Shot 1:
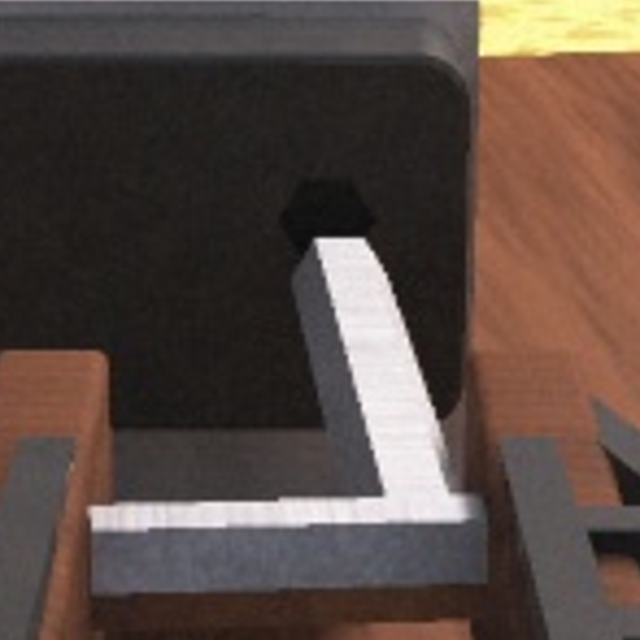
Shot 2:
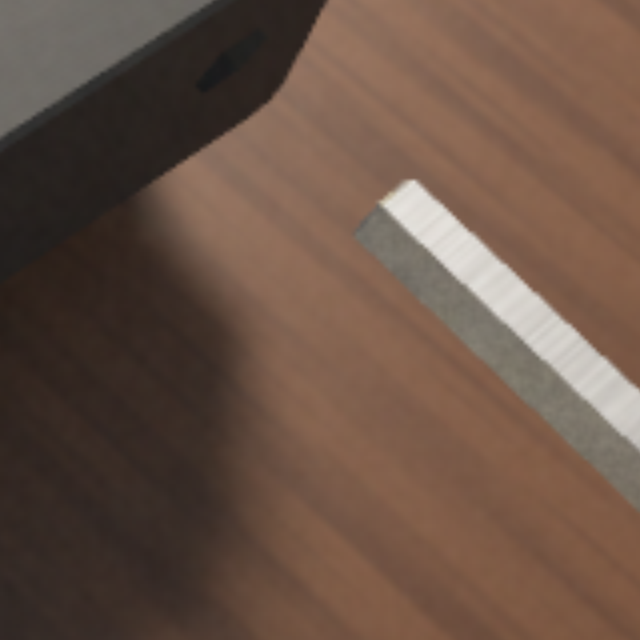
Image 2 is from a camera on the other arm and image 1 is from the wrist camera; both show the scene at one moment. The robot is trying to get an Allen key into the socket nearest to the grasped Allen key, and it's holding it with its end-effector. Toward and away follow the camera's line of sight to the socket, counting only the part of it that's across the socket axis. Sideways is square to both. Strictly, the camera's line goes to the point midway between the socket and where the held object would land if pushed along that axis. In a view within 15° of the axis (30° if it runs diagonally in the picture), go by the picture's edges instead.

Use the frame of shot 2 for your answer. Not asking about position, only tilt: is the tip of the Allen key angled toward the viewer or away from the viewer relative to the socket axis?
Toward
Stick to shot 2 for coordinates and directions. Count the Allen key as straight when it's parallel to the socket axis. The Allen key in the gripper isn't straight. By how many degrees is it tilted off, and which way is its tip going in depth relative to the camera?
2°, tip toward the camera
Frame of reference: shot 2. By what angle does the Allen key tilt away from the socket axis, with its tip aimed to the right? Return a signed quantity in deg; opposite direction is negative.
-4
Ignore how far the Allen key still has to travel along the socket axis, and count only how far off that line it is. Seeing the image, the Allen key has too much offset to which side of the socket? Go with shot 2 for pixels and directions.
The right
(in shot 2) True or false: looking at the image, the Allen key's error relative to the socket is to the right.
True
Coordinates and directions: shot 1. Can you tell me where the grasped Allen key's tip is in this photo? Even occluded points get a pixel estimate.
(338, 276)
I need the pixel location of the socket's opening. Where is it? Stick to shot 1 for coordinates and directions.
(326, 221)
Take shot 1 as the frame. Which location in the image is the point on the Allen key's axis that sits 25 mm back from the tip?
(372, 391)
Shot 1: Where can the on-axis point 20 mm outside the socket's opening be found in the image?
(330, 299)
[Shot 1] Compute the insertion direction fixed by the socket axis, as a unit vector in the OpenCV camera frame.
[0.00, -0.35, 0.94]
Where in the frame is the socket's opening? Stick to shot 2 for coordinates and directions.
(231, 61)
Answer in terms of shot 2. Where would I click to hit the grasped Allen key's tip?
(382, 206)
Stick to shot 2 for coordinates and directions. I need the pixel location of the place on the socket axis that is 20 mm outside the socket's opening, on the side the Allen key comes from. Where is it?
(407, 251)
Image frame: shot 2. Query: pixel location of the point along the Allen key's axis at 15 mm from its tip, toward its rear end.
(533, 350)
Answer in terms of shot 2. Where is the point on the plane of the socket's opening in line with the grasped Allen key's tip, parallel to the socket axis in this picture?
(239, 53)
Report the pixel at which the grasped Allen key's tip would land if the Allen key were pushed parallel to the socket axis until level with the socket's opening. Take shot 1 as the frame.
(335, 213)
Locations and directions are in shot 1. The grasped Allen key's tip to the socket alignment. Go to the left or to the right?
Left
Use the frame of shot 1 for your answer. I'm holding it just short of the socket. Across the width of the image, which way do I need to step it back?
To the left.
